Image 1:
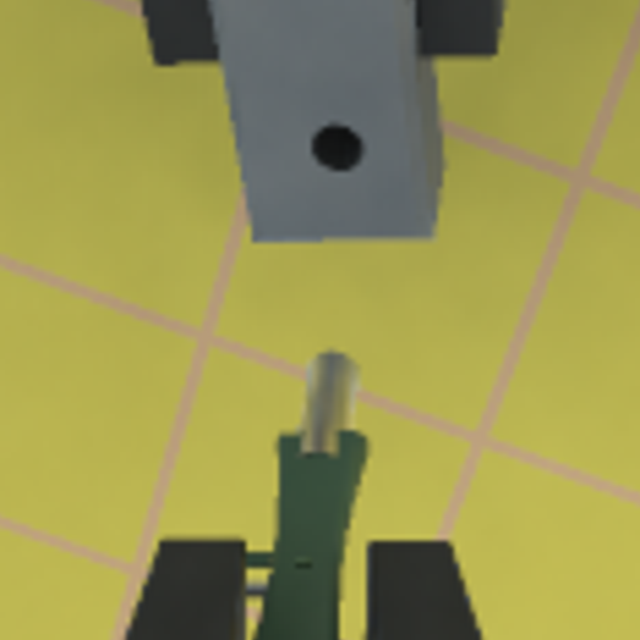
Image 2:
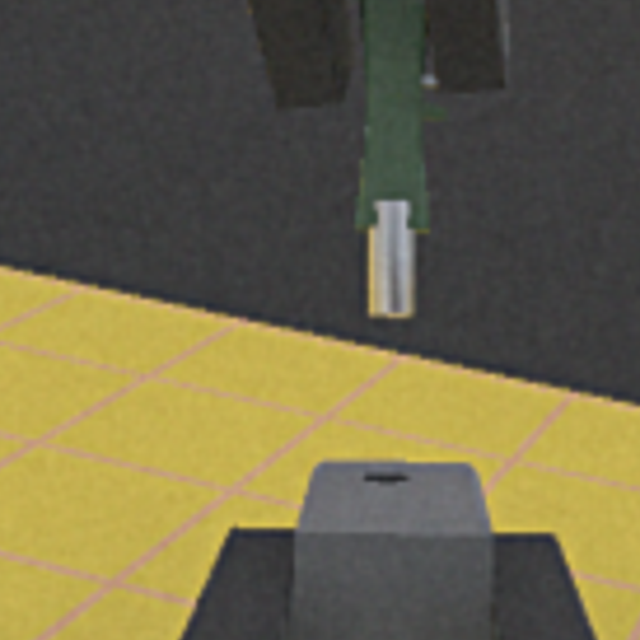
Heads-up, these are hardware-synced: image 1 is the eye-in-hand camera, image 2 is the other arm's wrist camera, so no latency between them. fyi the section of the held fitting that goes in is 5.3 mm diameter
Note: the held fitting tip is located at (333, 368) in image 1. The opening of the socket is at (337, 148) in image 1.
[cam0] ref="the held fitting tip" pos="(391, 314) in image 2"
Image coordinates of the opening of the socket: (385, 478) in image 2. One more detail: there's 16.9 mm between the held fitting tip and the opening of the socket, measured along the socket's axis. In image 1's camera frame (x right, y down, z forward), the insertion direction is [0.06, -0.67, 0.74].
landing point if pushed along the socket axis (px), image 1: (353, 270)
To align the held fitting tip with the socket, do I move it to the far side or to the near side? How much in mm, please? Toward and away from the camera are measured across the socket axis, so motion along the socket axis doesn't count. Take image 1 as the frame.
14.7 mm to the near side
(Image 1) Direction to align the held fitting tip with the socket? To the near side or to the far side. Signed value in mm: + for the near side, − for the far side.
14.7
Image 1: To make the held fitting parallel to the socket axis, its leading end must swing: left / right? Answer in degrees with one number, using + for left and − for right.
-3.2
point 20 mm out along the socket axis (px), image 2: (389, 299)
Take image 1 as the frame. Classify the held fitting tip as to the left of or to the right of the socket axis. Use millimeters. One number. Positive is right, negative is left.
4.4
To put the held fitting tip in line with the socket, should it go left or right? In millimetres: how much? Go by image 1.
4.4 mm left
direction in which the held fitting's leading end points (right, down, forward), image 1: [0.04, -0.79, 0.62]
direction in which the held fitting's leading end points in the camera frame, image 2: [-0.02, 1.00, 0.05]
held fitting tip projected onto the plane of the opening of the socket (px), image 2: (388, 454)
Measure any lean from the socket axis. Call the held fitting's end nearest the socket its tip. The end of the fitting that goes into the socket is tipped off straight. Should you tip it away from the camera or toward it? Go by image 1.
away
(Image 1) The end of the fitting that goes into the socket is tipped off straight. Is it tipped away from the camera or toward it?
toward
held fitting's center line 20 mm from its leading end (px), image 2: (393, 146)
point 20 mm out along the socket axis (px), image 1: (311, 261)
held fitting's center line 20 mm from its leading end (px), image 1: (312, 524)
